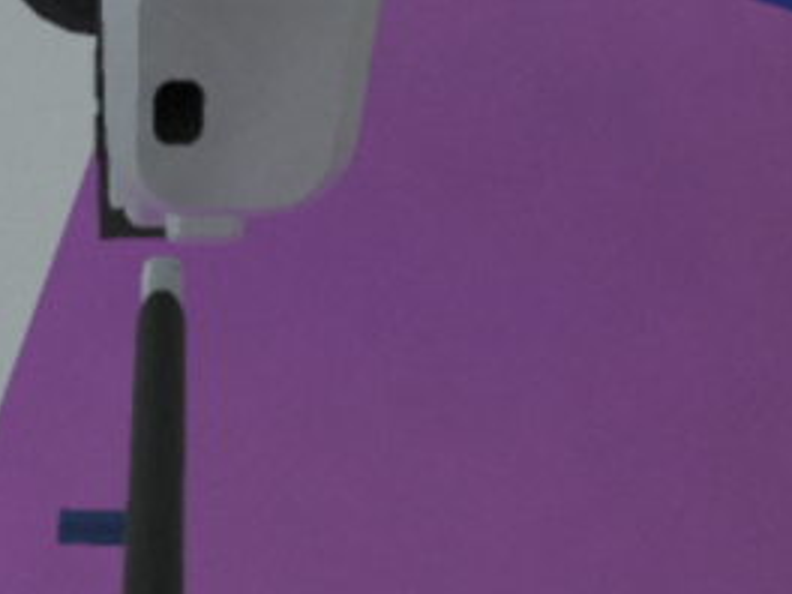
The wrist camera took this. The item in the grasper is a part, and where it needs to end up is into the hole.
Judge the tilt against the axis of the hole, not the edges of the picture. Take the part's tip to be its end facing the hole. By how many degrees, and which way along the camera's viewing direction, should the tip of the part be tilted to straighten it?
10° toward the camera
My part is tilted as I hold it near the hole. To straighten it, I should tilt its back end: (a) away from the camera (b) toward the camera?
a
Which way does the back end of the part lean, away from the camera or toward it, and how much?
Toward the camera, 10 degrees.
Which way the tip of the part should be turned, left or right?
It should be turned to the left.
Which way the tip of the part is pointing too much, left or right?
It points too much to the right.
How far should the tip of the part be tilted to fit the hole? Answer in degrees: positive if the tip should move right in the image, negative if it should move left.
-2°
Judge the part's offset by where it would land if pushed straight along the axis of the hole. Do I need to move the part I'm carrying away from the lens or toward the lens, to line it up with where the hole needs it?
I need to move it toward the lens.
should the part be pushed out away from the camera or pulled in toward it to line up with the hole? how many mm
pulled in toward the camera, 15 mm
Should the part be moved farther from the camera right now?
No
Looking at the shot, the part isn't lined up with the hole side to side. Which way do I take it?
Right
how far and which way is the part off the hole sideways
2 mm left
